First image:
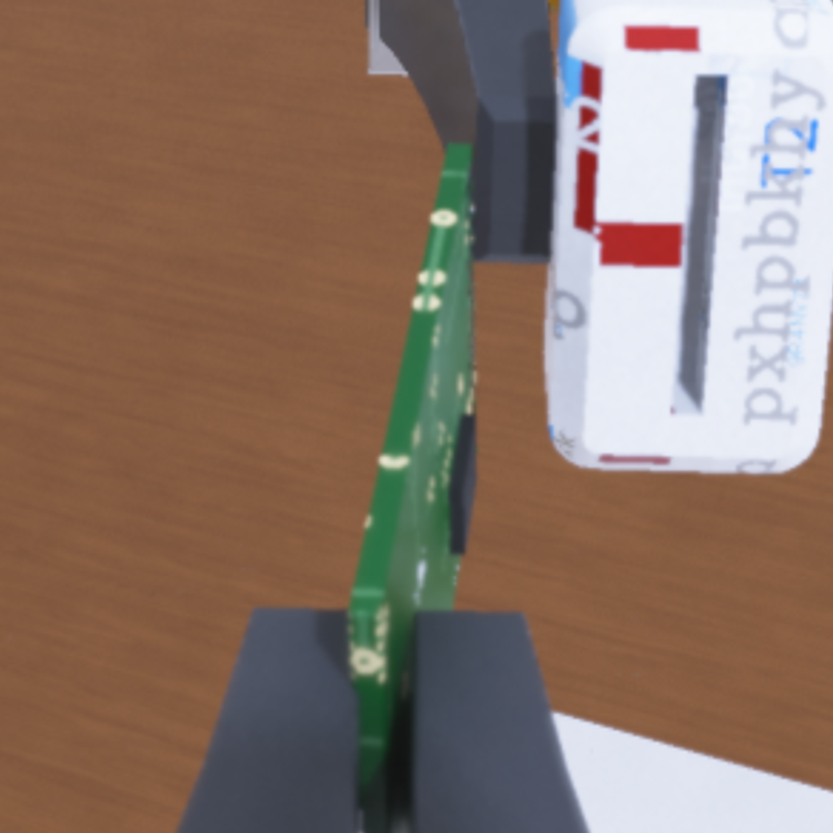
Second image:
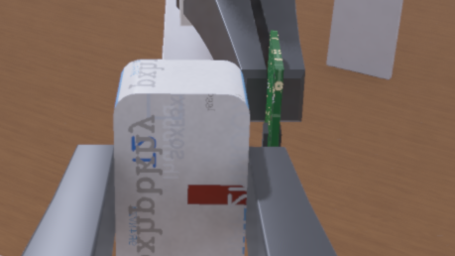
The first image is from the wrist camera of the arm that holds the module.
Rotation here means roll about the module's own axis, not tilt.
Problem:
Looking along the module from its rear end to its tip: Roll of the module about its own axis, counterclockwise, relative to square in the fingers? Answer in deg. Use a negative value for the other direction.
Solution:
3

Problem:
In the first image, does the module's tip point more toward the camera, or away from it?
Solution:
Away

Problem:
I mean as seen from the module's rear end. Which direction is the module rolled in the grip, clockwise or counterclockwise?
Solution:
Counterclockwise
